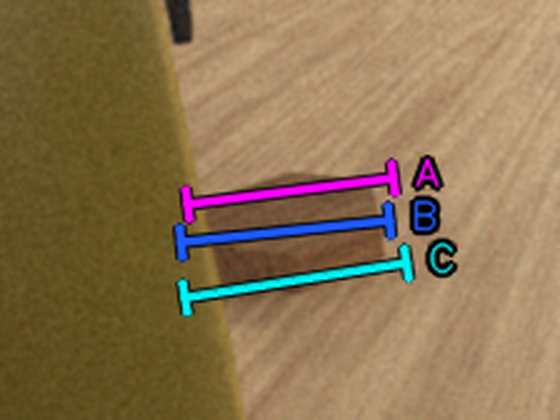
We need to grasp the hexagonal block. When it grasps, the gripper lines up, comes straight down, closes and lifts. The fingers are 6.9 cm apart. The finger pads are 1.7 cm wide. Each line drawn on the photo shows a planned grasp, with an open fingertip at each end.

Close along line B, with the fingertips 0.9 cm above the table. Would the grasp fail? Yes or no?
No
